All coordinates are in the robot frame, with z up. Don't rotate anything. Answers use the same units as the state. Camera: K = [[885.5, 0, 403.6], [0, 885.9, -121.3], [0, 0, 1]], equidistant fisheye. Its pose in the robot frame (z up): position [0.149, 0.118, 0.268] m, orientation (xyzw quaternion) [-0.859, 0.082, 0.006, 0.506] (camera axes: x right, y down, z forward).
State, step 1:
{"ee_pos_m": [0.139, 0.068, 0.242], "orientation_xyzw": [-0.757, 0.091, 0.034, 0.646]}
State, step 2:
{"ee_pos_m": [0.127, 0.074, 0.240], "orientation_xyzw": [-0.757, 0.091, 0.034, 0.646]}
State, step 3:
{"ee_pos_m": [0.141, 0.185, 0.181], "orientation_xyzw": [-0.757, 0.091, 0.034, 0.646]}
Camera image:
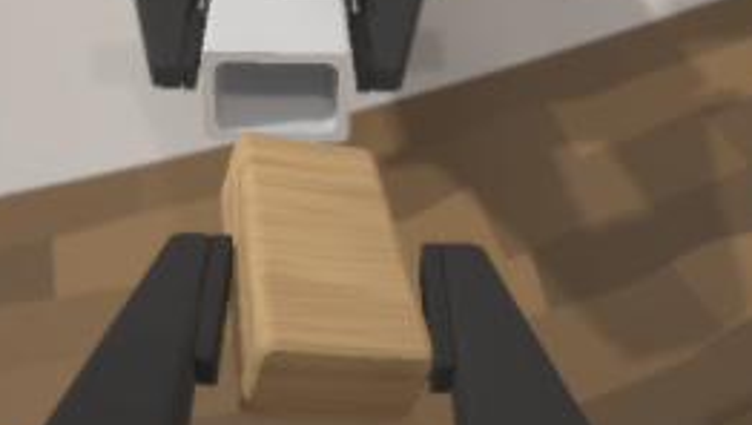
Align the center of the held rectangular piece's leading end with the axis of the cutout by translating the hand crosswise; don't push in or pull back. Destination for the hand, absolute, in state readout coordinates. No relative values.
[0.138, 0.185, 0.180]
